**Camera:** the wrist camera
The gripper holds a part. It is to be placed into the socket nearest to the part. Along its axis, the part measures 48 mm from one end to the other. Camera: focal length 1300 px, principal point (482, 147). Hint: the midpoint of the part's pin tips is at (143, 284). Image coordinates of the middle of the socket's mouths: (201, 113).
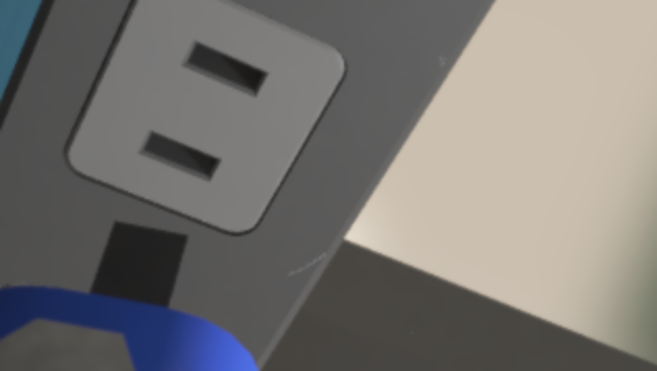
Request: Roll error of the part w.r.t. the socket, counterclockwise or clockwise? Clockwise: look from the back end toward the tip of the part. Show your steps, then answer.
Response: Across its tip, its midline runs from (107, 278) to (178, 291)
Matched to the socket, that would run from (109, 271) to (176, 297)
So it's rolled about 14° counterclockwise
So: counterclockwise
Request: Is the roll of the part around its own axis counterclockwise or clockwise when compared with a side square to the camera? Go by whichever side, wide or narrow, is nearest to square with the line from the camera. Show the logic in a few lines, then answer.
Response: Across its tip, its midline runs from (107, 278) to (178, 291)
Square to the camera, that would run from (107, 275) to (178, 294)
So it's rolled about 6° counterclockwise
So: counterclockwise
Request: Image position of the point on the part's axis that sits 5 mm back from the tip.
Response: (131, 324)
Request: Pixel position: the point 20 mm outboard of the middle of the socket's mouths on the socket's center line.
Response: (168, 233)
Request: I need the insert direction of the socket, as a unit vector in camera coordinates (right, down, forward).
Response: [-0.02, -0.58, 0.81]
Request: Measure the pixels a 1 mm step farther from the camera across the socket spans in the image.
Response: 7.7
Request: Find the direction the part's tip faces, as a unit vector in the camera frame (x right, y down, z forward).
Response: [-0.01, -0.59, 0.81]
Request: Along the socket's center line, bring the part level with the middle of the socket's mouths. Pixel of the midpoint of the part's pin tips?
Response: (193, 110)
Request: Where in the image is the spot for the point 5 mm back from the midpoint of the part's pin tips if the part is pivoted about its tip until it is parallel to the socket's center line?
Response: (132, 323)
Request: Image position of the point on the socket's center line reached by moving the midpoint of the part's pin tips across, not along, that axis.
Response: (153, 288)
